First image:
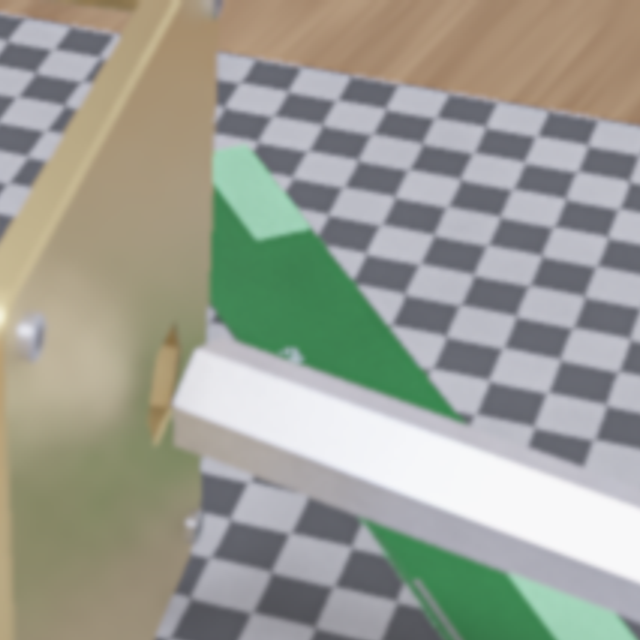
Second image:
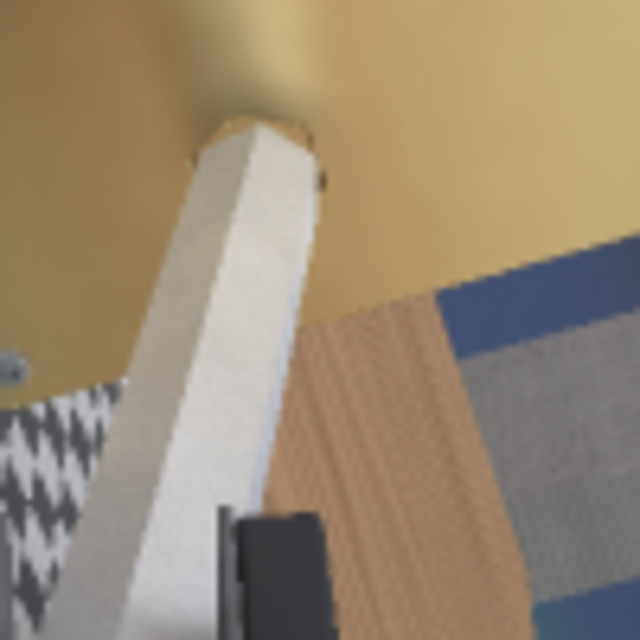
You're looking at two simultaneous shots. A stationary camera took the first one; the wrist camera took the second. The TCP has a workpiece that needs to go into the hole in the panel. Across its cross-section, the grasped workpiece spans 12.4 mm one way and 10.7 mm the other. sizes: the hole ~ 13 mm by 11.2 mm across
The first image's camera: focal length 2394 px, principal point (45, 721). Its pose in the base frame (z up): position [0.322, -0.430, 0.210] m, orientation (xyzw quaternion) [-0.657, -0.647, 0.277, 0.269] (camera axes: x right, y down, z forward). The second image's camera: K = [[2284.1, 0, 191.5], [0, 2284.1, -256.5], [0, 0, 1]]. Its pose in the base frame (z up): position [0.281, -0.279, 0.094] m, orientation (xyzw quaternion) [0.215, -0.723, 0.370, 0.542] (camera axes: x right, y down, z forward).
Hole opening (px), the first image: (165, 383)
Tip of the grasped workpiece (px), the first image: (197, 391)
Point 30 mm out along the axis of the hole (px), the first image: (446, 432)
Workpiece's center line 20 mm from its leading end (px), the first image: (371, 455)
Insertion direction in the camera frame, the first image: [-0.95, -0.20, 0.22]
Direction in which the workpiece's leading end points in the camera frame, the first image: [-0.87, -0.38, 0.33]
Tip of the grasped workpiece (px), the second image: (258, 185)
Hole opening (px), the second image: (256, 172)
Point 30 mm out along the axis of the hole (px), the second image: (261, 376)
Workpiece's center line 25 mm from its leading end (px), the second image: (227, 305)
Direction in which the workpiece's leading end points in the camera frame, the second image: [0.13, -0.20, 0.97]
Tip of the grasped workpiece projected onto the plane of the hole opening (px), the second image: (258, 163)
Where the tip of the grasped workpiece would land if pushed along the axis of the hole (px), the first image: (162, 385)

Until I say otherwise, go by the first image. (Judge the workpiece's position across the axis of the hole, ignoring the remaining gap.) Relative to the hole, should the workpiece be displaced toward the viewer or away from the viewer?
Away from the viewer

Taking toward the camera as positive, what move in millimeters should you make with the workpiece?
-1.1 mm

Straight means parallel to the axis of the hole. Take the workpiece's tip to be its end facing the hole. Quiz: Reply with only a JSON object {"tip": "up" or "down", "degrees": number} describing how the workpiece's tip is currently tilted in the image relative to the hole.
{"tip": "up", "degrees": 10}

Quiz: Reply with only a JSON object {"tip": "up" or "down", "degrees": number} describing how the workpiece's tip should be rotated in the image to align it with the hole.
{"tip": "down", "degrees": 10}

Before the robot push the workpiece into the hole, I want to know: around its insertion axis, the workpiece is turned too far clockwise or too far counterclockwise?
Too far clockwise

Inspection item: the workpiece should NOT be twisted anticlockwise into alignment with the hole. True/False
False

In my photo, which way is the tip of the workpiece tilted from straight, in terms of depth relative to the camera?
Away from the camera

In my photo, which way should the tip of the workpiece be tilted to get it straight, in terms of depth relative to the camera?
Toward the camera

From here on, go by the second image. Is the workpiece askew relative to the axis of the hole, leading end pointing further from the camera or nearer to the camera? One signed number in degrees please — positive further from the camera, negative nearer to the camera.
11

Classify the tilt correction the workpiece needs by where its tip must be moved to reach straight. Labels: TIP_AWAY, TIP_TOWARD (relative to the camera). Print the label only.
TIP_TOWARD
